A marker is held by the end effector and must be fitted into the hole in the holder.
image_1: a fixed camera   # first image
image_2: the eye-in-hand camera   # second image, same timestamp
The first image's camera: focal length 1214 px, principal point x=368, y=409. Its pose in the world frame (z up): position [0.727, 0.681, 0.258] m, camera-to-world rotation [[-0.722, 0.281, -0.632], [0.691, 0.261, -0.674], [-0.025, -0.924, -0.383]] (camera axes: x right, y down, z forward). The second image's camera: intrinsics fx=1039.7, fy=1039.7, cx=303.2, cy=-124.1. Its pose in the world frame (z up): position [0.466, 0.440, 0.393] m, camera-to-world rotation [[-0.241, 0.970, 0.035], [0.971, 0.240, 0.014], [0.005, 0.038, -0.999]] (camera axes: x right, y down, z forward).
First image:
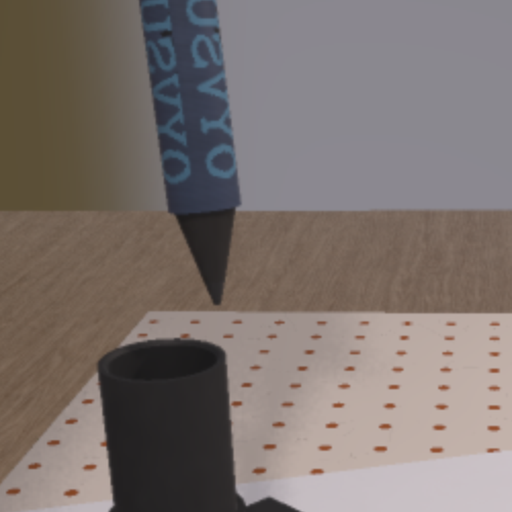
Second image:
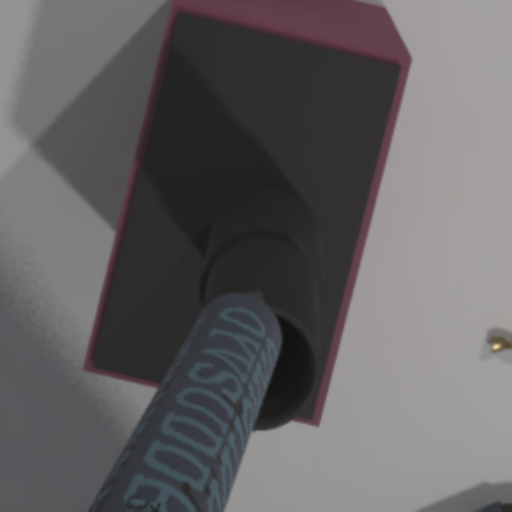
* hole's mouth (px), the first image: x=162, y=359
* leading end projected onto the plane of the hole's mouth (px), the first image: x=219, y=334
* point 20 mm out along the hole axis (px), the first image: x=153, y=274
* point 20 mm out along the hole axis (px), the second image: x=252, y=417
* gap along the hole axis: 7.4 mm
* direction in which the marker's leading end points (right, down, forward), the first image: [0.10, 0.96, 0.26]
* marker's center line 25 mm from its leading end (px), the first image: x=203, y=198
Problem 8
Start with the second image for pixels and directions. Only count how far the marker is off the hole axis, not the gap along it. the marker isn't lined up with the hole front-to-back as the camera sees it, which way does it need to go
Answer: back, away from the camera
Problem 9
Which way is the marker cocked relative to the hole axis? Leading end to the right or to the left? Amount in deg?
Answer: 7.7° right
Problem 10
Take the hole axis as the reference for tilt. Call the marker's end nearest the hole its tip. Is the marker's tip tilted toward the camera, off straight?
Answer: No.
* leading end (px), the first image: x=217, y=304
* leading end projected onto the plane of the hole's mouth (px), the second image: x=258, y=279
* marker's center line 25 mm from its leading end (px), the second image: x=235, y=341
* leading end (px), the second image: x=257, y=294
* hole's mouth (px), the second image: x=256, y=367
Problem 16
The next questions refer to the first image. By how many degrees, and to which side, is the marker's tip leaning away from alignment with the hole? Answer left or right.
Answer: 2.9 degrees, right
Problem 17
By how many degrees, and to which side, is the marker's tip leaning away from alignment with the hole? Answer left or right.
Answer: 2.9 degrees, right
